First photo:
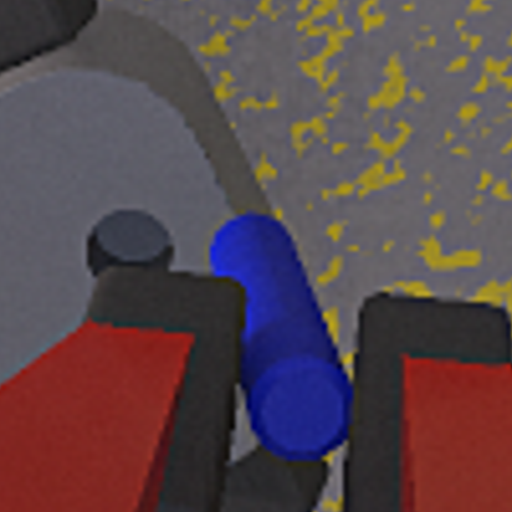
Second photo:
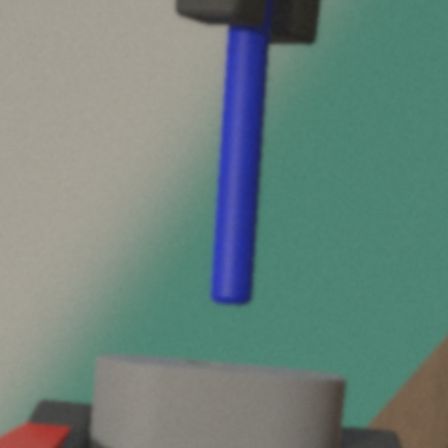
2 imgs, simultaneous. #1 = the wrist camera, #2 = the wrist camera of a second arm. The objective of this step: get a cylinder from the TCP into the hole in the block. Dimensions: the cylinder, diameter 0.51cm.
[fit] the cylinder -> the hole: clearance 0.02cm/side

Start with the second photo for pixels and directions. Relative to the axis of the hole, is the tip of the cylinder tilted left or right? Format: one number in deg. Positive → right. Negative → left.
1
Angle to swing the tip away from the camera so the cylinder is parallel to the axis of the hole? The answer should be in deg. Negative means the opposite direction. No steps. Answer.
4
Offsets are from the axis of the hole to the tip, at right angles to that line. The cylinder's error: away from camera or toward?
Away from the camera.
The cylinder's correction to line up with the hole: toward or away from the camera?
Toward
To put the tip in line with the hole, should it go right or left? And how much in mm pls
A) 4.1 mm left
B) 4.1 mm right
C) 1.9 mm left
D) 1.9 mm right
C
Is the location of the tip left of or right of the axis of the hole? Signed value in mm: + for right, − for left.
1.9
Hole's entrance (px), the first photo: x=129, y=252
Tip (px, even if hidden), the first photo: x=252, y=253
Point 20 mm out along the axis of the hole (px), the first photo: x=117, y=335
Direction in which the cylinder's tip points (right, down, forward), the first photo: [-0.04, -0.23, 0.97]
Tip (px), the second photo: x=231, y=304
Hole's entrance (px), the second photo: x=209, y=363
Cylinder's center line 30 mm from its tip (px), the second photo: x=247, y=48
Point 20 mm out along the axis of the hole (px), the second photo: x=225, y=185
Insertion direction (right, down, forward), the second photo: [-0.09, 0.99, 0.14]
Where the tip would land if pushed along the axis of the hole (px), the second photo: x=225, y=362
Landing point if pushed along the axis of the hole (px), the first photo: x=251, y=227
